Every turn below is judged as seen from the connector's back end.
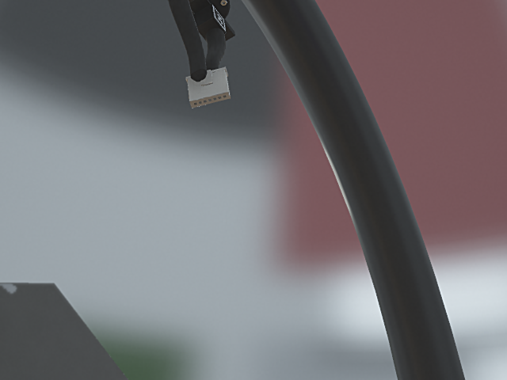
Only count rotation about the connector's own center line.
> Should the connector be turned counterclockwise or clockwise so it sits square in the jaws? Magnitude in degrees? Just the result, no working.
19 deg clockwise
